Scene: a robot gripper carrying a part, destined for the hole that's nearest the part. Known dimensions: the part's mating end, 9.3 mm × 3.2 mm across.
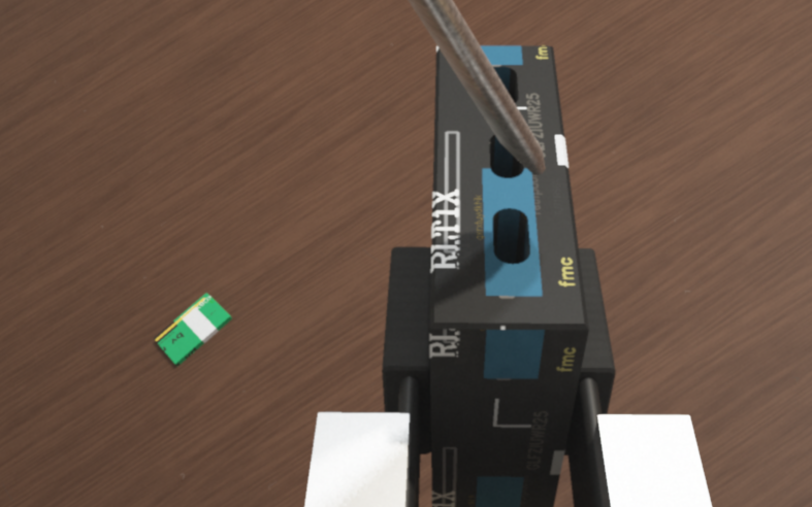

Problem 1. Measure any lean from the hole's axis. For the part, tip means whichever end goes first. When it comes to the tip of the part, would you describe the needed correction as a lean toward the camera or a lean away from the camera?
Toward
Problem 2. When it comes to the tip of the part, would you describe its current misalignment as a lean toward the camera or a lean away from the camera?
Away
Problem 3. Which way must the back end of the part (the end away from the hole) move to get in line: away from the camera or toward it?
Away from the camera
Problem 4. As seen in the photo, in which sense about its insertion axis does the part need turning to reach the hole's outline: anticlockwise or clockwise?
clockwise
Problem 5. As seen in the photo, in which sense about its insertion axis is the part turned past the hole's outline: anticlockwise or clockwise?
anticlockwise
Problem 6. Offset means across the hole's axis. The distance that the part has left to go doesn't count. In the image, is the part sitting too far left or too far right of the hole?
Right
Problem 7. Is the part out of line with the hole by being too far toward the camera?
No
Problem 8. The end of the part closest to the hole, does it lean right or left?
It leans right.
